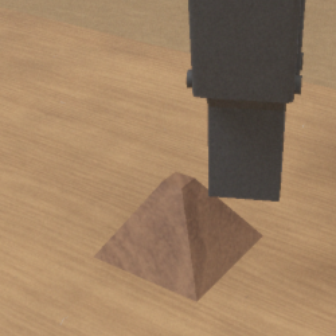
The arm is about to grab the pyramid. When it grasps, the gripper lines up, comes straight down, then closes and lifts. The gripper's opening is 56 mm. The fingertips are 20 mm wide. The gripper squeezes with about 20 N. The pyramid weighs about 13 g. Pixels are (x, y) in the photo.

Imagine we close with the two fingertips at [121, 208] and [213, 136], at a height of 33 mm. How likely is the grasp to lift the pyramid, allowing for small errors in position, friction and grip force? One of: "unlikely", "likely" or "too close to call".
unlikely
